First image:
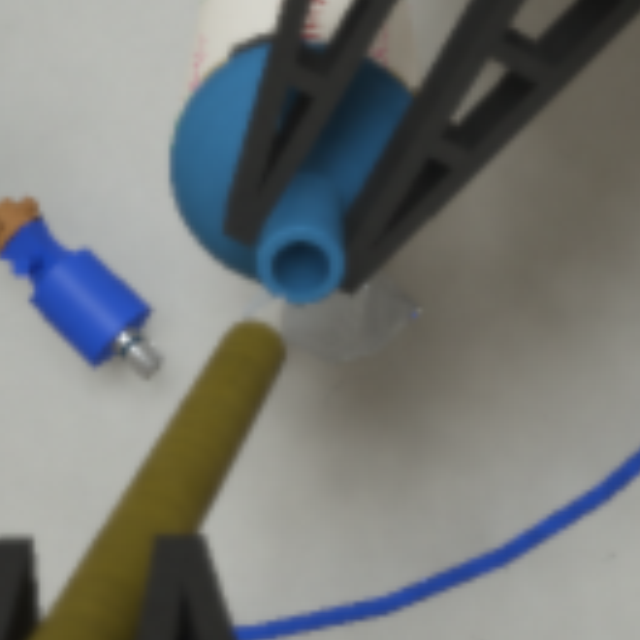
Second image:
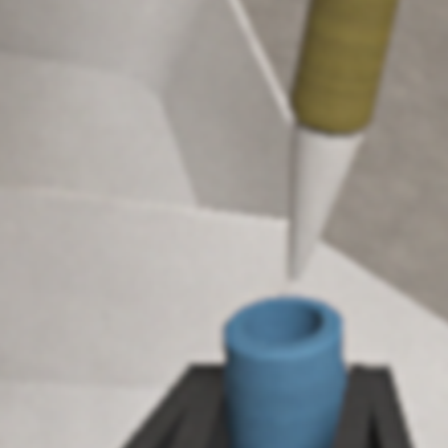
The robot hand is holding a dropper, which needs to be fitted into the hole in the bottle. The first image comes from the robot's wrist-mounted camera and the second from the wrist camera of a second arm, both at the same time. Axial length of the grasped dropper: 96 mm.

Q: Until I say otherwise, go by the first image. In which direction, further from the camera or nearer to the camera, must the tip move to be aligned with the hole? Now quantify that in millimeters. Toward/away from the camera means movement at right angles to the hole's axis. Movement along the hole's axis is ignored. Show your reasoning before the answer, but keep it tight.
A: The first image: tip at x=281, y=301, hole at x=300, y=267
The second image: tip at x=293, y=277, hole at x=283, y=322
Let g be the gap along the axis, d the offset away from the first image's camera, and s the offset to the right in the first image
s ≈ -2.4 mm
In the first image it looks 4.4 mm out along the axis: 0.45 g + 0.89 d + 0.01 s = 4.4
In the second image it looks 4.2 mm out along the axis: 0.87 g + 0.48 d - 0.15 s = 4.2
Solving: g = 2.3 mm, d = 3.8 mm
Answer: Nearer, 3.8 mm

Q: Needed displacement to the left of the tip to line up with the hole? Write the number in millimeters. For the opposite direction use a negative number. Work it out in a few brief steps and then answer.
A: Tip at x=281, y=301, hole at x=300, y=267
Gap along the axis ≈ 2.4 mm
Pushed straight in, it lands at x=281, y=293
Its miss has a component of 18.2 px to the left
Scale that way ≈ 7.75 px/mm
Offset = 18.2 / 7.75 = 2.3 mm
Answer: -2.3

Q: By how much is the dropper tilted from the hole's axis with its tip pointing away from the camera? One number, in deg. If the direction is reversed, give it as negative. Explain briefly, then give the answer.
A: Tip at x=281, y=301
50 mm back along its center line: x=187, y=466
If it were straight, that would be at x=271, y=537
The difference has a component of 62.6 px nearer to the camera
At about 8.42 px/mm, that's 62.6 / 8.42 = 7.4 mm
Its tail end leans asin(7.4 / 50) = 9° that way, so its tip points further from the camera
Answer: 9

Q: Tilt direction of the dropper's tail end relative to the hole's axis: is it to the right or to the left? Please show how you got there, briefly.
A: Tip at x=281, y=301
50 mm back along its center line: x=187, y=466
If it were straight, that would be at x=271, y=537
The difference has a component of 85.2 px to the left
At about 10.14 px/mm, that's 85.2 / 10.14 = 8.4 mm
Its tail end leans asin(8.4 / 50) = 10° that way, so its tip points to the right
Answer: Left
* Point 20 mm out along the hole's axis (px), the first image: x=299, y=344
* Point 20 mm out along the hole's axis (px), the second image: x=277, y=125
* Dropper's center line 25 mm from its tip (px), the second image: x=344, y=44
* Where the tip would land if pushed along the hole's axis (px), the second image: x=294, y=299
